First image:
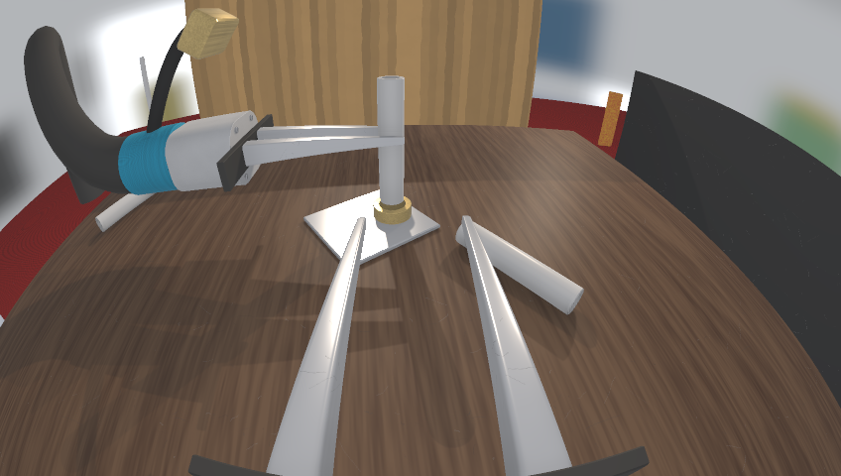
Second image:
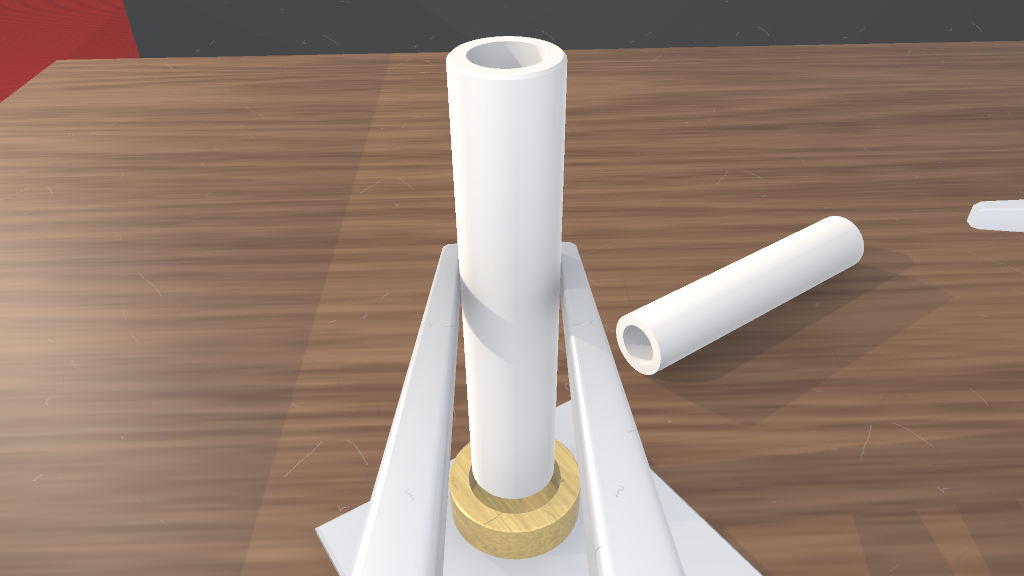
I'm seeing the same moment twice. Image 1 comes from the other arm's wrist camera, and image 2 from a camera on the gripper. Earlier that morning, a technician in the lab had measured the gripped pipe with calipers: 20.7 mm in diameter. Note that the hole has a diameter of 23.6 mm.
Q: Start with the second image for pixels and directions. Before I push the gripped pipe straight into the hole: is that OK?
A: Yes. It's lined up and straight, so slide it straight in.
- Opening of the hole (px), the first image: (392, 203)
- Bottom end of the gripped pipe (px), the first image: (391, 199)
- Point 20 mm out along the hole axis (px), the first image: (391, 182)
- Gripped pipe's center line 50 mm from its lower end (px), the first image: (391, 144)
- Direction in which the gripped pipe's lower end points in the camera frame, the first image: [-0.02, 0.81, 0.59]
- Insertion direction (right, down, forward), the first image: [-0.02, 0.81, 0.59]
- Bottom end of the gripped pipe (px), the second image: (513, 465)
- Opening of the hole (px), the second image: (514, 475)
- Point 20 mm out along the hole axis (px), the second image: (514, 420)
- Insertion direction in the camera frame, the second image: [0.01, 0.81, 0.59]
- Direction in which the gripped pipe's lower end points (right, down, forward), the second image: [0.01, 0.81, 0.59]
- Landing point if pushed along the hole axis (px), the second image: (513, 476)
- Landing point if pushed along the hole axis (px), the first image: (392, 203)
